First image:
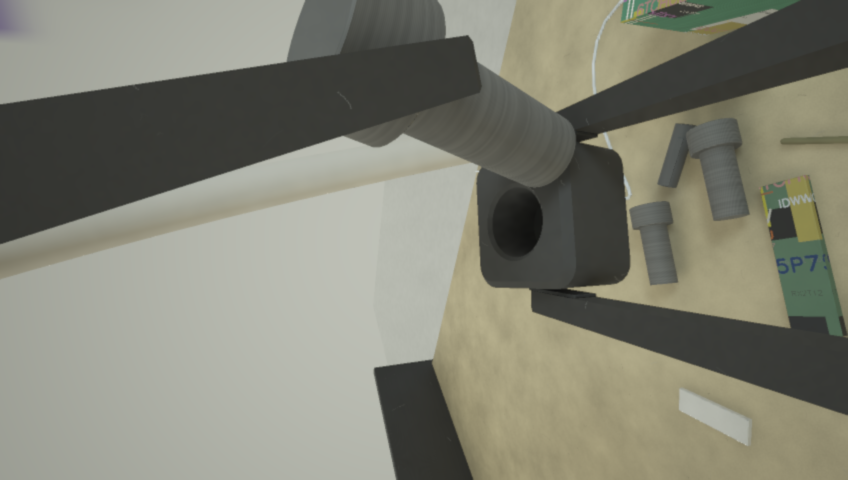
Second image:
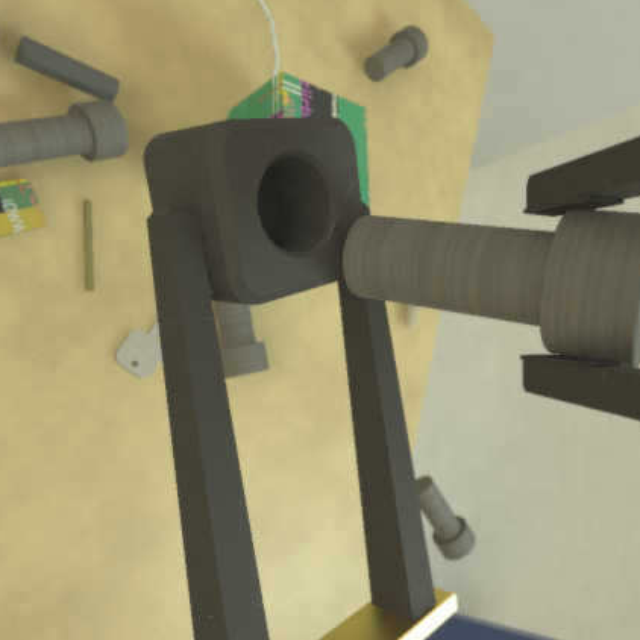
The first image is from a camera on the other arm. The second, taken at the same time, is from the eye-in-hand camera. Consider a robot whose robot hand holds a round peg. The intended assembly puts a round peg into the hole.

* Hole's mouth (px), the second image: (299, 204)
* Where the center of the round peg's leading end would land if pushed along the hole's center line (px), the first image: (547, 152)
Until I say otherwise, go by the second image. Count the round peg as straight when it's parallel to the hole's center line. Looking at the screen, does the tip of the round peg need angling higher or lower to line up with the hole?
Lower
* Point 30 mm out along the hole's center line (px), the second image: (396, 200)
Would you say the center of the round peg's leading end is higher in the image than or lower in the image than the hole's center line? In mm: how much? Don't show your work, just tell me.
Lower, 12.8 mm
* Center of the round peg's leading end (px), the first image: (541, 151)
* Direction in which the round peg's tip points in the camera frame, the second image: [-0.86, -0.16, 0.48]
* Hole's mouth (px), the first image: (513, 222)
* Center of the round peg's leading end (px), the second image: (365, 256)
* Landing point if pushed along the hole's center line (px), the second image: (359, 255)
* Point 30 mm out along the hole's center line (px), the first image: (435, 218)
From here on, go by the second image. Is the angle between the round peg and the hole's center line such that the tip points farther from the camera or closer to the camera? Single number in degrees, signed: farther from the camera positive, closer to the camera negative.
-10
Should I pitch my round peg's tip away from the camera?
Yes.
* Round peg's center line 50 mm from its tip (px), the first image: (403, 78)
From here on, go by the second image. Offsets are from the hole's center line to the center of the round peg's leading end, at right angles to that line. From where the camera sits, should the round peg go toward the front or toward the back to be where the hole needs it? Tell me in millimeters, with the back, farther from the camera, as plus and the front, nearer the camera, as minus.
-20.9 mm
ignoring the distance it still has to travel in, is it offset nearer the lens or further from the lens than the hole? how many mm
further from the lens, 20.9 mm
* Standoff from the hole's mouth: 2.3 mm
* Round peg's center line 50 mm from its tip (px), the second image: (553, 280)
